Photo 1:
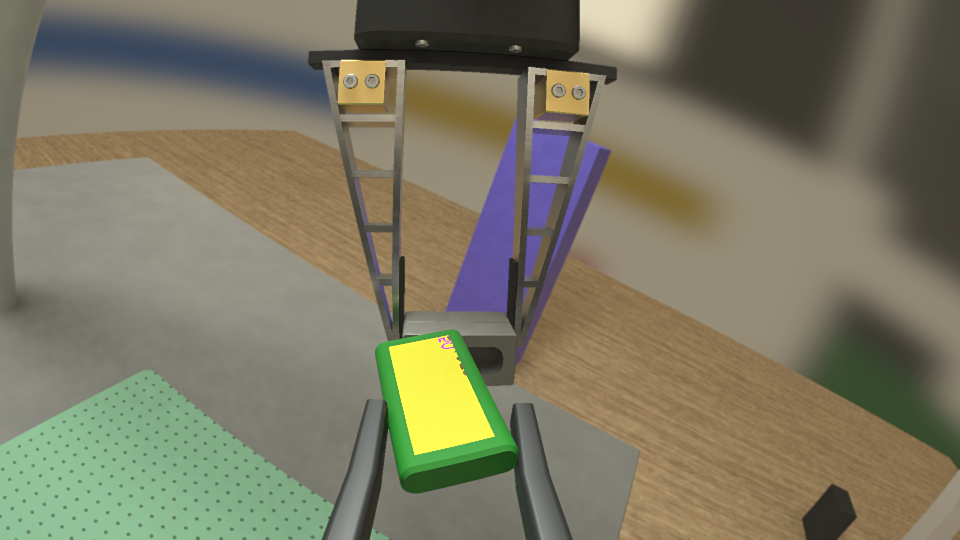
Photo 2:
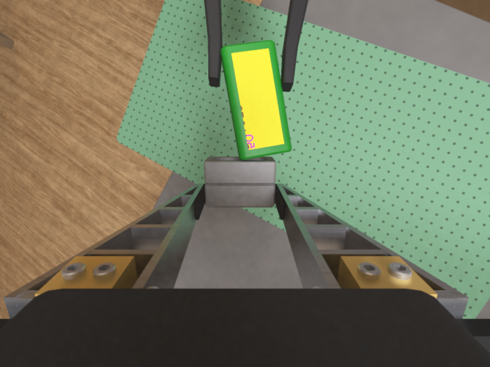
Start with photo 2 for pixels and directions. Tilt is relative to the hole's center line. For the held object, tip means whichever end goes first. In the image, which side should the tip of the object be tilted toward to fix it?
Left

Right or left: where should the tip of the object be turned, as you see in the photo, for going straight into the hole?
left

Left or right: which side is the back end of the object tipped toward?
Left

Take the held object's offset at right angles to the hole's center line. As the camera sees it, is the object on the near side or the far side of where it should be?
the near side

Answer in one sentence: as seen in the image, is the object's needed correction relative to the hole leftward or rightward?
Its needed correction is leftward.

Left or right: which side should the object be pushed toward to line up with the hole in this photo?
left

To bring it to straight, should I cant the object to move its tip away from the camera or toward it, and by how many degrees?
Tip away from the camera, 9°

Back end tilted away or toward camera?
away
